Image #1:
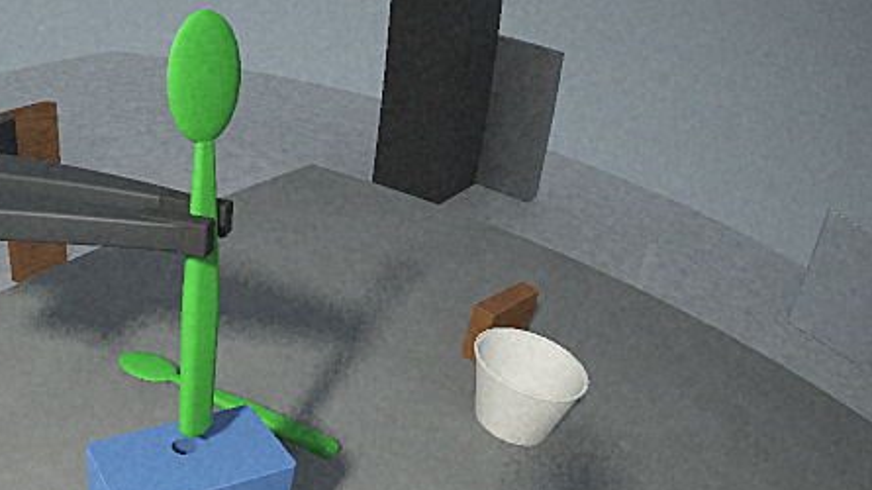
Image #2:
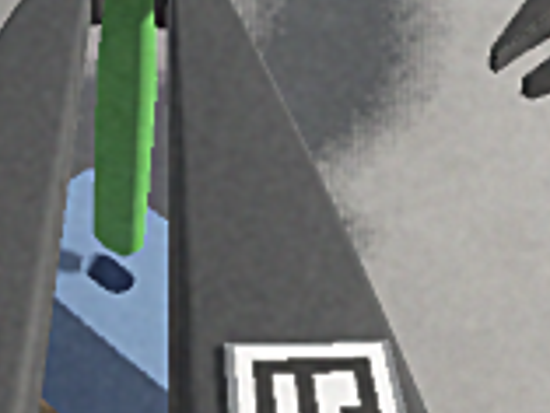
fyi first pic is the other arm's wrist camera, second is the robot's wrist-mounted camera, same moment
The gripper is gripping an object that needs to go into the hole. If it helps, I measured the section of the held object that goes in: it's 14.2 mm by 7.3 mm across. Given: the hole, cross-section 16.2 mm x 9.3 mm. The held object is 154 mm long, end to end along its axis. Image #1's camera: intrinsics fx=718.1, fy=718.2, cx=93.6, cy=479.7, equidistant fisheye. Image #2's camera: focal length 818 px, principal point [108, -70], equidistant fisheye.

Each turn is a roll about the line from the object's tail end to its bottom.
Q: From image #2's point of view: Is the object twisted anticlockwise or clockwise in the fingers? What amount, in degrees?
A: Clockwise, 31.2°
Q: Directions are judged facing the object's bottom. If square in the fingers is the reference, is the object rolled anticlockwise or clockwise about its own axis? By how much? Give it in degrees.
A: Anticlockwise, 31.2°
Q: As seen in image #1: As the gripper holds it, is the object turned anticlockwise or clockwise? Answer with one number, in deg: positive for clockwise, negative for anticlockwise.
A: 31.2
